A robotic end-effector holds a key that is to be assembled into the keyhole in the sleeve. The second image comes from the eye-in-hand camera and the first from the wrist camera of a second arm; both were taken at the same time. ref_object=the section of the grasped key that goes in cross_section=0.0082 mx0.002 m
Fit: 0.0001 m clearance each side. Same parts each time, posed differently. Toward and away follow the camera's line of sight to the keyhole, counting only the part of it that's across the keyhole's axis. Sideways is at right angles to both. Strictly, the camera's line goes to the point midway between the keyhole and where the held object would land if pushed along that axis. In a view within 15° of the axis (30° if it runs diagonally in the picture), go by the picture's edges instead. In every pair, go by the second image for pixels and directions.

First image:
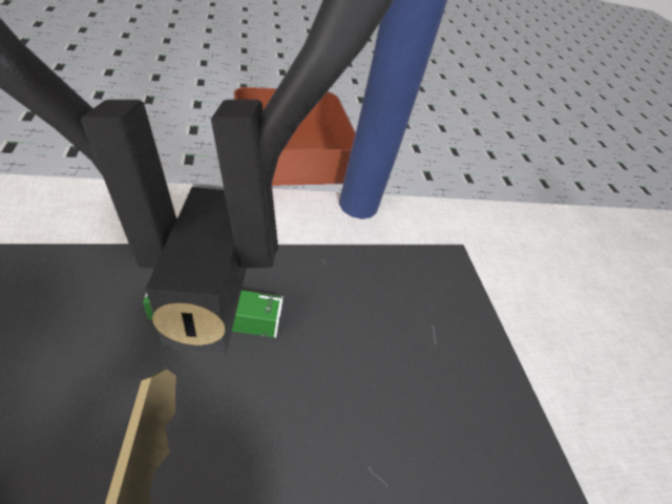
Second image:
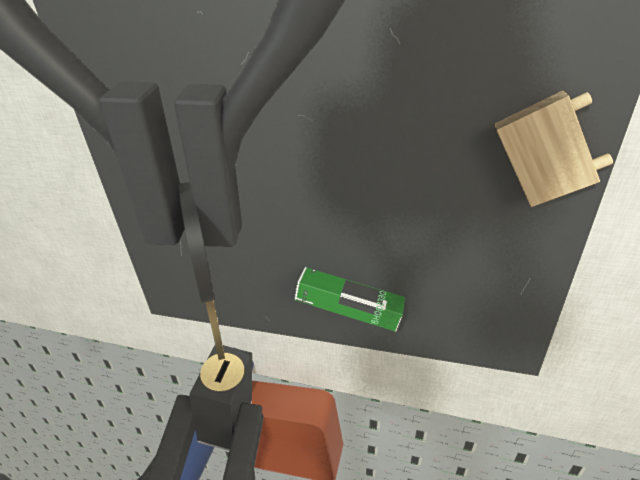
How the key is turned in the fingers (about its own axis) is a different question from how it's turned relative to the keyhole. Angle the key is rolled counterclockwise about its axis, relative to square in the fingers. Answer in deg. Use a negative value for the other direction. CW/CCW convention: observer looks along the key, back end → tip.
20
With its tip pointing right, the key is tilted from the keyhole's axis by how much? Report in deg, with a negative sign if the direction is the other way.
5
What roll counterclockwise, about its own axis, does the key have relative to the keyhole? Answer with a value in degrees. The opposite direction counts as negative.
31
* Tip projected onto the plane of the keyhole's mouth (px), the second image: [222, 375]
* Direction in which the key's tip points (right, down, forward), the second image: [-0.03, 0.78, 0.63]

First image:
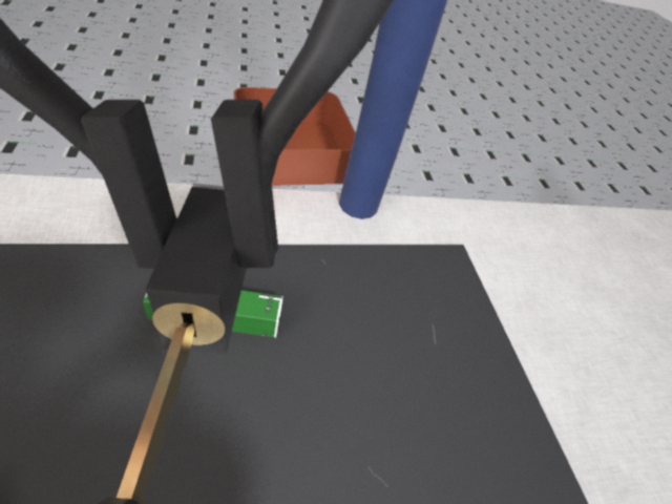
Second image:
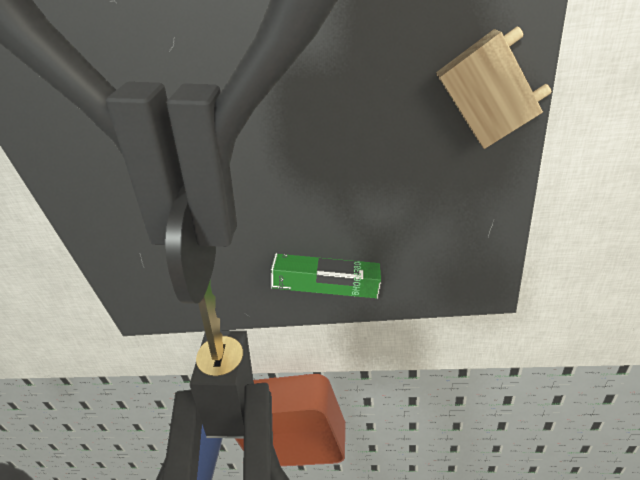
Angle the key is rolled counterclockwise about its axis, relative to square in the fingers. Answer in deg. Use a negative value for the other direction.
0
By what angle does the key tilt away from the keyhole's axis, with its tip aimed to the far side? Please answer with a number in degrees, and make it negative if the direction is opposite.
0
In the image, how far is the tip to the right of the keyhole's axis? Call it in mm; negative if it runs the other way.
0.0
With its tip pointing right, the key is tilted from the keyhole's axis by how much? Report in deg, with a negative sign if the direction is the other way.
0
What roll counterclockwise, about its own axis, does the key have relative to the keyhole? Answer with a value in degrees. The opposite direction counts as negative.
0
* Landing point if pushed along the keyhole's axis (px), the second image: [219, 355]
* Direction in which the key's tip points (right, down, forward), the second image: [-0.03, 0.78, 0.63]

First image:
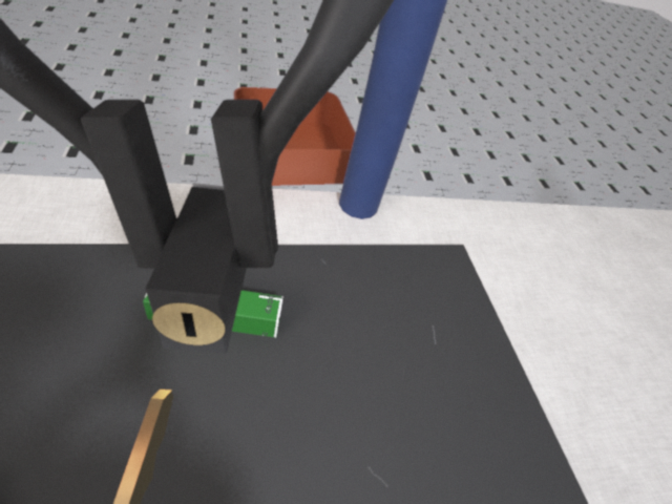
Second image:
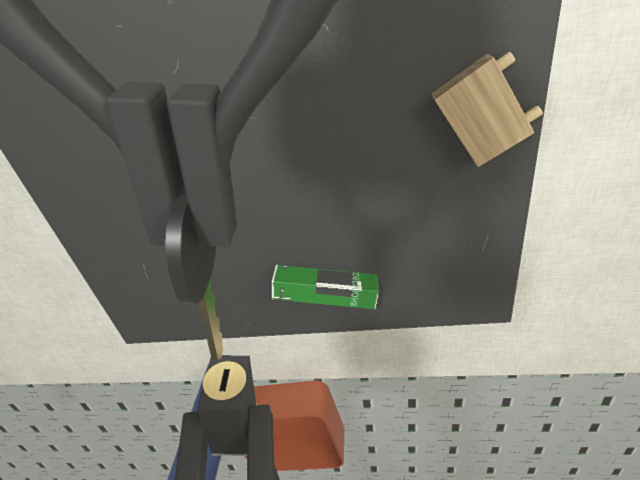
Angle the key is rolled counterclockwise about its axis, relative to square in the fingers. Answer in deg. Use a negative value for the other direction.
0
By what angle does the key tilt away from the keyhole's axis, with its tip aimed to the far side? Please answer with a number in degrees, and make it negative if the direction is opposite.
0
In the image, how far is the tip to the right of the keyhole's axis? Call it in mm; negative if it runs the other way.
0.0
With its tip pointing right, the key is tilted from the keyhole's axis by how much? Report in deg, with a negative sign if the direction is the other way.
0
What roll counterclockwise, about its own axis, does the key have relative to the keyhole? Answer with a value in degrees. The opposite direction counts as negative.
0
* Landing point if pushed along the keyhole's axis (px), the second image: [224, 380]
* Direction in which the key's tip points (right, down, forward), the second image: [-0.03, 0.78, 0.63]

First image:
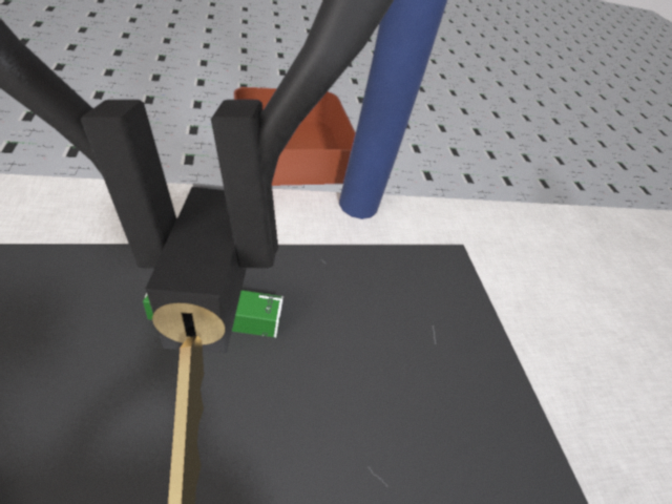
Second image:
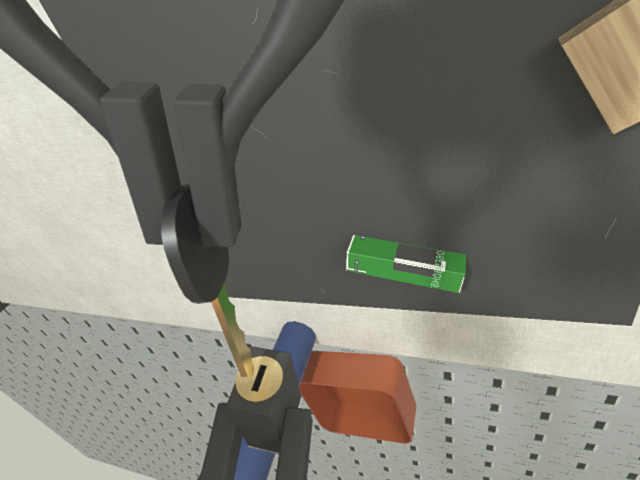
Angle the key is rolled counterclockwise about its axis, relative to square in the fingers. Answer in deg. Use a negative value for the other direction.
-2
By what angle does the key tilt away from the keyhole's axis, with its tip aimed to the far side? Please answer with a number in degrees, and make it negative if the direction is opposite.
-16
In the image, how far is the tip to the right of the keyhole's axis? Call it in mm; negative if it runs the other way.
-1.8
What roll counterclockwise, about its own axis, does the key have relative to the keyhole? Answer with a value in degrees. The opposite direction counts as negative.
13
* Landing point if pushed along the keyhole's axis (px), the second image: [252, 378]
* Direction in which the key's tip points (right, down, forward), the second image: [0.18, 0.86, 0.49]

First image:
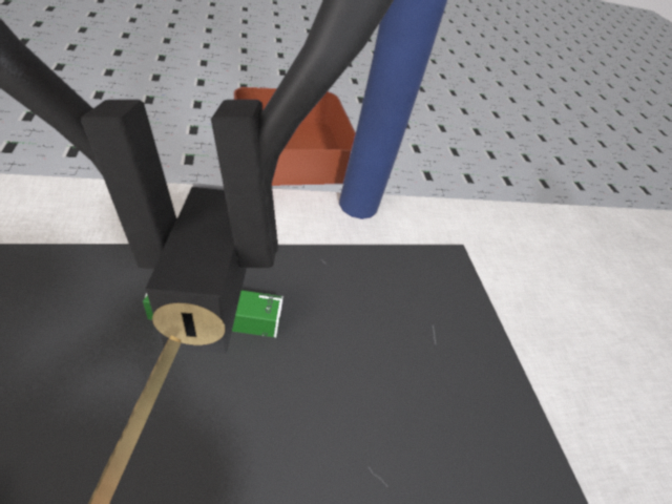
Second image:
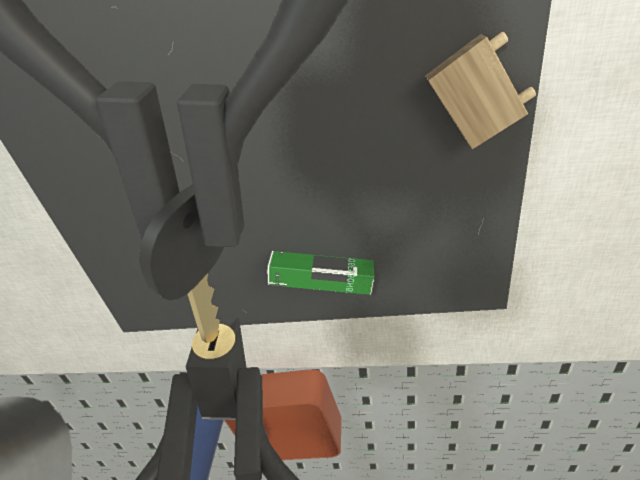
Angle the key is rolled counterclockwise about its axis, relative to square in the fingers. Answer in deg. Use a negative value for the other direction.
-25
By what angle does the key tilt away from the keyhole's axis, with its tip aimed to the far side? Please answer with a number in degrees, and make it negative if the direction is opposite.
8
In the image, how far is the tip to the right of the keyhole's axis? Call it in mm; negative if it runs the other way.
0.2
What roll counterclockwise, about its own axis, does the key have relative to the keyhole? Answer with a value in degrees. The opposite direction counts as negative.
-25
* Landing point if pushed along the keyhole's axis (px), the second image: [215, 346]
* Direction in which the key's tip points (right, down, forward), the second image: [-0.07, 0.68, 0.73]

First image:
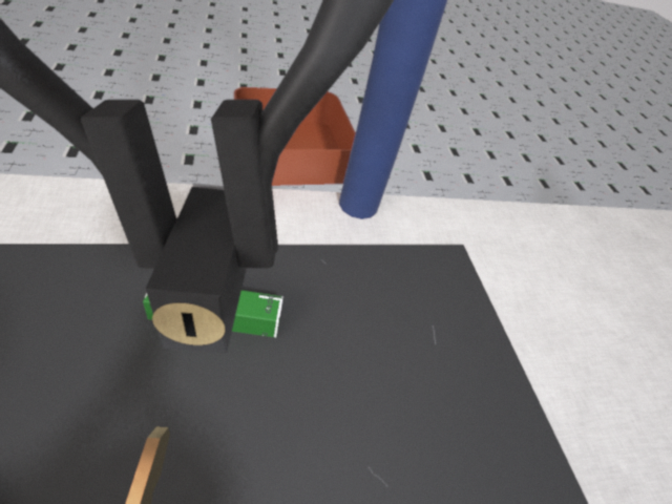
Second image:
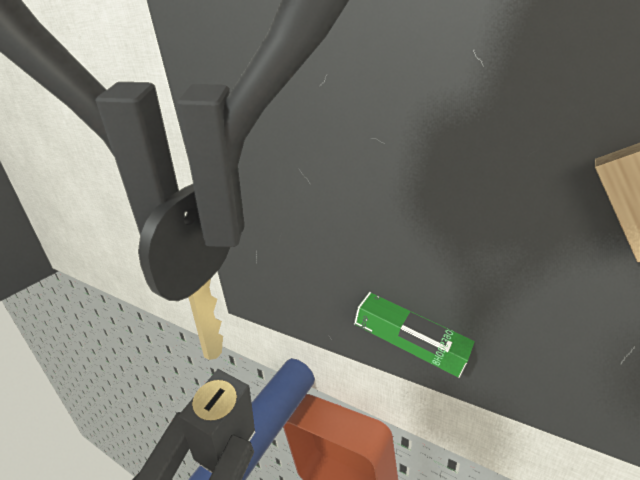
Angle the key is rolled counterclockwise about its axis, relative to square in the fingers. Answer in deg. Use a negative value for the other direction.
-27
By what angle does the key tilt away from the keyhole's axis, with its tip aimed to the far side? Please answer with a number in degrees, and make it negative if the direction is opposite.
0
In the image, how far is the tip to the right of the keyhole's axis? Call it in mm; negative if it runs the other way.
3.6
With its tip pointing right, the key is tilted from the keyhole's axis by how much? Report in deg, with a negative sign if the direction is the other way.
1
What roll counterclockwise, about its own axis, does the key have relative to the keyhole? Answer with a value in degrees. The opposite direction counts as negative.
0
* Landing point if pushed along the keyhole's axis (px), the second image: [223, 388]
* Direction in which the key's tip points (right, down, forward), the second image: [-0.03, 0.78, 0.63]
